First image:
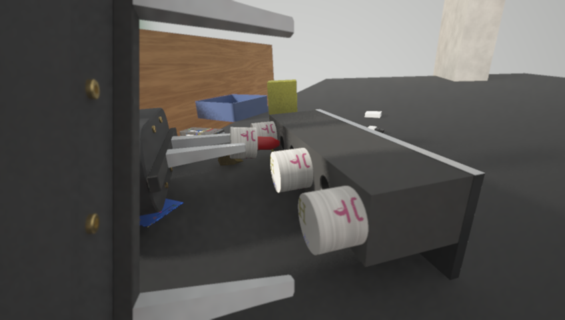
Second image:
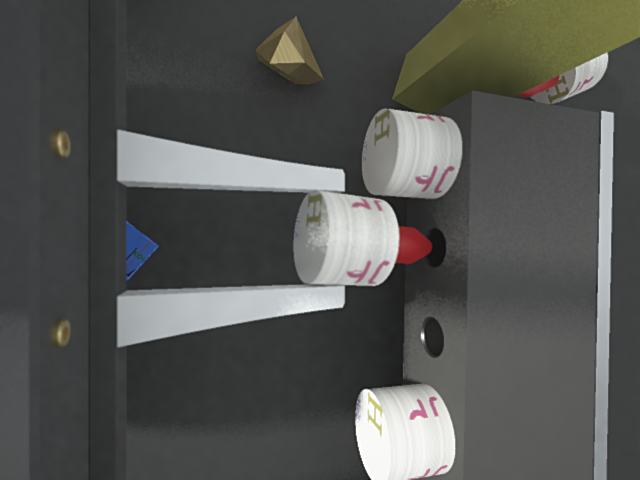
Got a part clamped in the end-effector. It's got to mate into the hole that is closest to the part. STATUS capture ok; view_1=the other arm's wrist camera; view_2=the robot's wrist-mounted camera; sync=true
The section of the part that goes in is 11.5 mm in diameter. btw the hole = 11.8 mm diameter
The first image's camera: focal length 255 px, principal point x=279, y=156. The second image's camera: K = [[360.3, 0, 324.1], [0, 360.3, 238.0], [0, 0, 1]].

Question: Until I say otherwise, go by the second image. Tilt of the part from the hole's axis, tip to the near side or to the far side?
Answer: Far side
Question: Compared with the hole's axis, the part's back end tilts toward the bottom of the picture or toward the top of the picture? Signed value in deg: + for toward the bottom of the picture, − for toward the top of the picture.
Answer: -3
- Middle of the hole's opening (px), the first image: x=282, y=143
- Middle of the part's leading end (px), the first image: x=279, y=143
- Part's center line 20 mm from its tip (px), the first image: x=256, y=143
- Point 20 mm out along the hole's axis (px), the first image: x=259, y=145
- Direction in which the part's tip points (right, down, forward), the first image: [0.98, 0.00, 0.22]
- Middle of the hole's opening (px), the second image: x=434, y=247
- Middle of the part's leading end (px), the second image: x=426, y=247
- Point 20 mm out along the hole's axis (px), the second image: x=378, y=246
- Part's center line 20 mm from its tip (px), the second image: x=374, y=242
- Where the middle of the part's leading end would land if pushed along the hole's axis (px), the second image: x=434, y=247
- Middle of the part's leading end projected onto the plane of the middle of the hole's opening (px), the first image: x=282, y=143
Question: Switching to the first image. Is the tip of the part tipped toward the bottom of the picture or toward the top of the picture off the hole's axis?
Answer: Down
